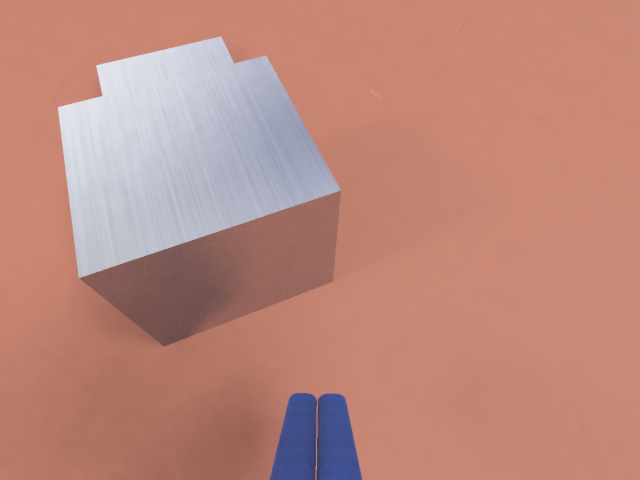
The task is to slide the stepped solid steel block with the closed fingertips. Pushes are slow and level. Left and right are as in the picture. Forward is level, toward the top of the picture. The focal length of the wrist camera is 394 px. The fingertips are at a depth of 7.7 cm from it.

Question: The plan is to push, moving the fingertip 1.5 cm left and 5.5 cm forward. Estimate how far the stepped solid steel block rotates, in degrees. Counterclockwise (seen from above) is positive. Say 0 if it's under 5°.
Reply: 6

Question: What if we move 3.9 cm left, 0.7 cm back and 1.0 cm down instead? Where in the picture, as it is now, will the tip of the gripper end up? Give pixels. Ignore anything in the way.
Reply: [130, 463]

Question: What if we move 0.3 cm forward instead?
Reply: [317, 408]
